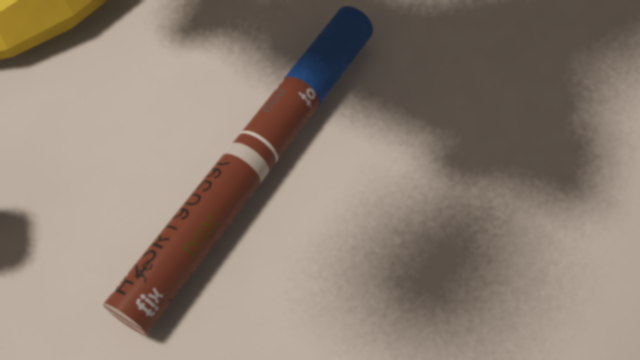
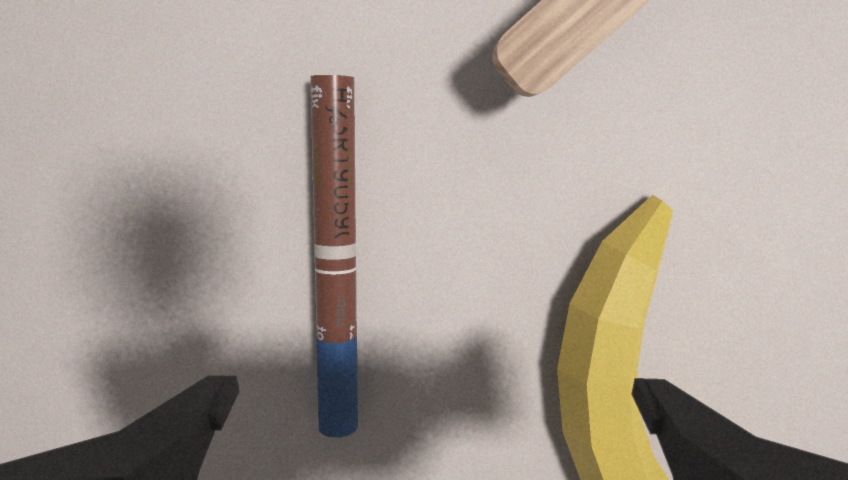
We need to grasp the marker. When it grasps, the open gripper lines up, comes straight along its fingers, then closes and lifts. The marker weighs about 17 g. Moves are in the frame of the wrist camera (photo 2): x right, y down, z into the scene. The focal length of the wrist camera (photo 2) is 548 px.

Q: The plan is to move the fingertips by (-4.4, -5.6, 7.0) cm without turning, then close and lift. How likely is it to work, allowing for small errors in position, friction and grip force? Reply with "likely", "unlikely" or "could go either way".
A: could go either way

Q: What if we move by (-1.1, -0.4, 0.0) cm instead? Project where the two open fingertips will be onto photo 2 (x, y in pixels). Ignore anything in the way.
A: (196, 368) and (589, 370)
